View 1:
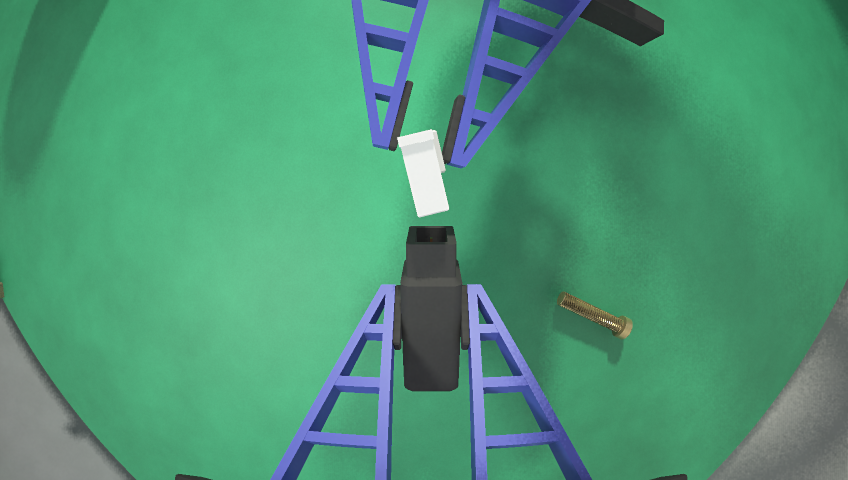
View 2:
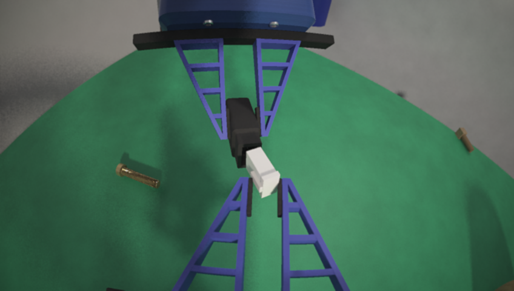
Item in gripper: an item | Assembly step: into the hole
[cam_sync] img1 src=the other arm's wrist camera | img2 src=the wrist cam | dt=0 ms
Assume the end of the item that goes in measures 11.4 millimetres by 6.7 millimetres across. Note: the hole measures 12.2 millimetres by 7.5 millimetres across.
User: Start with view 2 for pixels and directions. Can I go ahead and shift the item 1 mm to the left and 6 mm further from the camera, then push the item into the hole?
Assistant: No. Tilt the item's tail end 12 degrees to the left and 7 degrees nearer to the camera, pivoting on its leading end. Turn it 4 degrees clockwise, as seen from its tail end. Then make that move, and push it straight in.
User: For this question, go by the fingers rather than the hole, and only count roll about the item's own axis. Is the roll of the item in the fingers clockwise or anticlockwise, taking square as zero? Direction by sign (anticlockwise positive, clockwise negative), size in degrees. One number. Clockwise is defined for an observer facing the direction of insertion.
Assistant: -4
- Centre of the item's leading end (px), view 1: (432, 210)
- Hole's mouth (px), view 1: (431, 234)
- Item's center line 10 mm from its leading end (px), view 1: (421, 166)
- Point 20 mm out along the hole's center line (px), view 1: (431, 151)
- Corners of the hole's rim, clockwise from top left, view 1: (416, 227), (445, 227), (447, 241), (414, 241)
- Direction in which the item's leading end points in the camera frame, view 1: [0.23, 0.95, 0.20]
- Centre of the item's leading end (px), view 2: (252, 157)
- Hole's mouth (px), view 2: (249, 156)
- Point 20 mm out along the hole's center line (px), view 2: (258, 188)
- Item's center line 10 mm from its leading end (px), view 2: (262, 174)
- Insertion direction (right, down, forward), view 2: [-0.23, -0.64, 0.73]
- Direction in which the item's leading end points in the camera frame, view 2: [-0.44, -0.66, 0.61]
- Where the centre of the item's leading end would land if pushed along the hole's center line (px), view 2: (249, 146)
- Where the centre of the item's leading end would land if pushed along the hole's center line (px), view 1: (432, 241)
